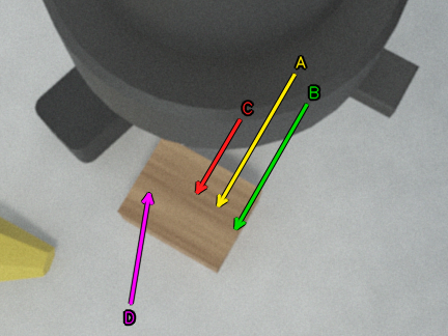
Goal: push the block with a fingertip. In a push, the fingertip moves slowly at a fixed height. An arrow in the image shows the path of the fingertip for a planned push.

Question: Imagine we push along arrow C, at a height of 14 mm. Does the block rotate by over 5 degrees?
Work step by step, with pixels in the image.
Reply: The push goes from [239, 120] to [197, 191].
In the image, it goes mostly down.
The center of mass is at [191, 205].
The push's line passes through the center of mass.
Pushing down, through the center of mass, slides it with almost no turn.
Answer: No
